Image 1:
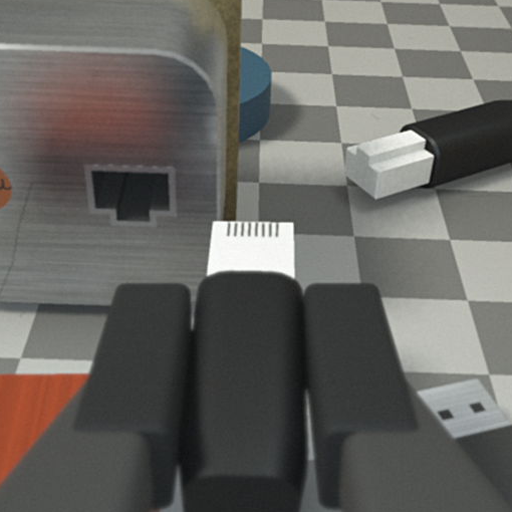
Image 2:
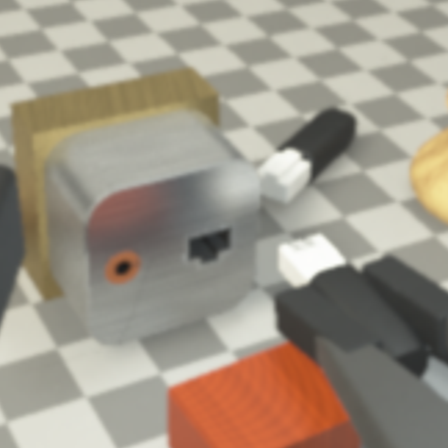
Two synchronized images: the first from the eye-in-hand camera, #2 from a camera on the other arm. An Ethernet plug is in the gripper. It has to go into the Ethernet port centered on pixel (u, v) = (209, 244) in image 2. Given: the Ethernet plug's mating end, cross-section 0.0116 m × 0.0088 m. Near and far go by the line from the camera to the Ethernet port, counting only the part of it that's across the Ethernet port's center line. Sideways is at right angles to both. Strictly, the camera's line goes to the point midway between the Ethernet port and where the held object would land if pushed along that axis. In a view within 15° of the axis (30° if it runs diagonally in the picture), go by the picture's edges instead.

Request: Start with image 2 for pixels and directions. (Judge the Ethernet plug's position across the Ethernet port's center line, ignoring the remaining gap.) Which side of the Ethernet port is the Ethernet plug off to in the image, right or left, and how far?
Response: Right, 15.4 mm

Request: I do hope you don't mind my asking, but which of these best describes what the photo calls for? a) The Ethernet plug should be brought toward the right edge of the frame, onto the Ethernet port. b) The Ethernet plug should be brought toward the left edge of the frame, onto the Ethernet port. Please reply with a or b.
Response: b

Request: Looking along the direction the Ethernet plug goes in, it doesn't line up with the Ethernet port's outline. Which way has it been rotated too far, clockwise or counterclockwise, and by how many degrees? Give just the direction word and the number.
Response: counterclockwise 2

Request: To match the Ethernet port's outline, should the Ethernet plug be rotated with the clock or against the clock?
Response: with

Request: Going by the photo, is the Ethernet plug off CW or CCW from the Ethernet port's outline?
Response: It's off 2° CCW.

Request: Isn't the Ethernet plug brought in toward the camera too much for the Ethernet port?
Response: No
